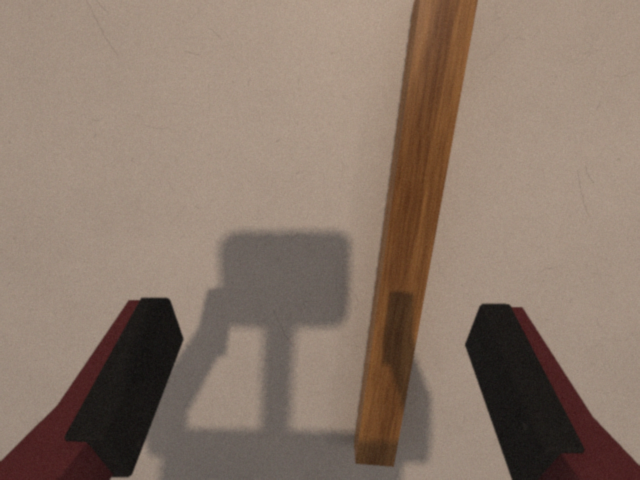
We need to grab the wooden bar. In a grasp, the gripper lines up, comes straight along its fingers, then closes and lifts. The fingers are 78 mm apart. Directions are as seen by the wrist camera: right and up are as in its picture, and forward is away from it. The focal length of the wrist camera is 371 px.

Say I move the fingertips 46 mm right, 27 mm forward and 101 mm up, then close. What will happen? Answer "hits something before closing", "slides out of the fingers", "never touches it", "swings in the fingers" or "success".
never touches it

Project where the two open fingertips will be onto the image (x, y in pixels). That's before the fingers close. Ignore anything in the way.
(344, 5) and (575, 7)

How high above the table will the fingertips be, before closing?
49 mm
